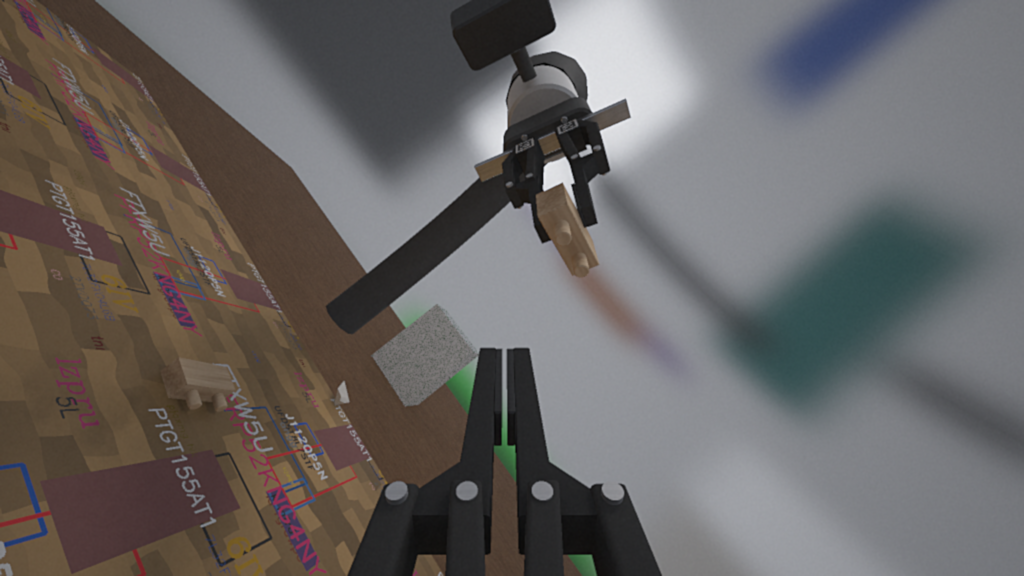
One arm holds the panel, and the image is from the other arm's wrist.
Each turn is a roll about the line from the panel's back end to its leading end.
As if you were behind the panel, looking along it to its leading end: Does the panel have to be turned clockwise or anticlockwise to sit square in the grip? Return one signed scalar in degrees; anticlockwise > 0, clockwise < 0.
5
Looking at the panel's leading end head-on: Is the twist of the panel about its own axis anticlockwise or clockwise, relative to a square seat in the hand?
anticlockwise
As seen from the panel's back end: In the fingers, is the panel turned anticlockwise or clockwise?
clockwise
